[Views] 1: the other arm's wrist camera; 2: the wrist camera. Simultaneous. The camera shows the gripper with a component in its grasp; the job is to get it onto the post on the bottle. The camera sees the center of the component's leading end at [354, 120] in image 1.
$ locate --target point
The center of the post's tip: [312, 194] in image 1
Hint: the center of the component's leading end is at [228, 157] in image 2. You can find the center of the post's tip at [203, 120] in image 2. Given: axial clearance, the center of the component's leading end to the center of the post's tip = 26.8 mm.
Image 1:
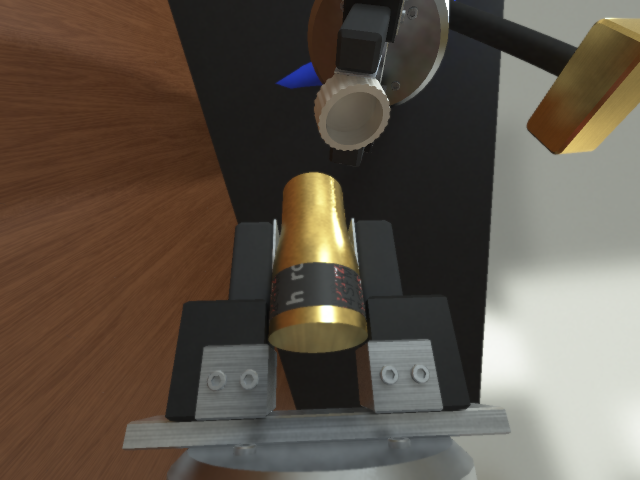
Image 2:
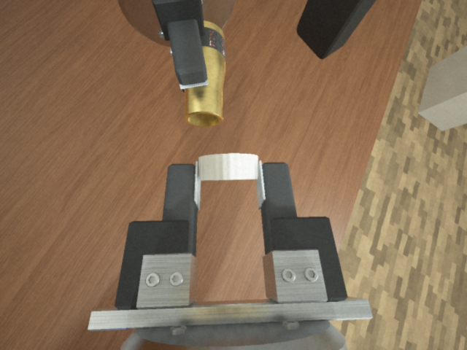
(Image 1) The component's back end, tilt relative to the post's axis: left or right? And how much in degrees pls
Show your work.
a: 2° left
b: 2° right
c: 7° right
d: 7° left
Leading end at [354, 120]
10 mm back along its center line: [348, 106]
If it were straight, that would be at [351, 106]
The difference has a component of 3.0 px left
At about 2.44 px/mm, that's 3.0 / 2.44 = 1.2 mm
Its back end leans asin(1.2 / 10) = 7° that way, so its leading end points right
Final answer: d
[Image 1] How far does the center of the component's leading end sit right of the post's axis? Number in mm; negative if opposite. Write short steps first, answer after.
Leading end at [354, 120], post at [312, 194]
Gap along the axis ≈ 26.8 mm
Pushed straight on, it lands at [363, 165]
Its miss has a component of 53.1 px right
Scale that way ≈ 2.79 px/mm
Offset = 53.1 / 2.79 = 19.0 mm
Final answer: 19.0
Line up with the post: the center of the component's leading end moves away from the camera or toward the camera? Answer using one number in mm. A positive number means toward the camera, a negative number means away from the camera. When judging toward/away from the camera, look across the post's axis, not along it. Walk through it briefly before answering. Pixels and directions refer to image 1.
Image 1: leading end at [354, 120], post at [312, 194]
Image 2: leading end at [228, 157], post at [203, 120]
Let g be the gap along the axis, d the offset away from image 1's camera, and s the offset to the right in image 1
s ≈ 19.0 mm
In image 1 it looks 28.1 mm out along the axis: 0.72 g - 0.69 d + 0.08 s = 28.1
In image 2 it looks 11.8 mm across the axis (right is positive): -1.0 d + 0.07 s = 11.8
Solving: g = 26.9 mm, d = -10.5 mm
Final answer: -10.5
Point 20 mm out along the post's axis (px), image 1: [311, 159]
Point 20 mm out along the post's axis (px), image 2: [204, 153]
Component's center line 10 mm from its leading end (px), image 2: [228, 177]
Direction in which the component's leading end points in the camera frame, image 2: [-0.03, -1.00, 0.03]
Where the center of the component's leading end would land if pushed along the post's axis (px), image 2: [227, 106]
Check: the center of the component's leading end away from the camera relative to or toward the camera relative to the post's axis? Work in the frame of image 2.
Toward
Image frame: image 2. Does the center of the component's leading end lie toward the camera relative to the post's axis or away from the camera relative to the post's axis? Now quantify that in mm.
17.6 mm toward
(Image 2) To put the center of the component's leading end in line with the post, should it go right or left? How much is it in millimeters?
12.8 mm left
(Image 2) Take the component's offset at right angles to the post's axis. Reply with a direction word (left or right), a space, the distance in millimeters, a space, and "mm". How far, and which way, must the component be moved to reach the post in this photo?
left 12.8 mm
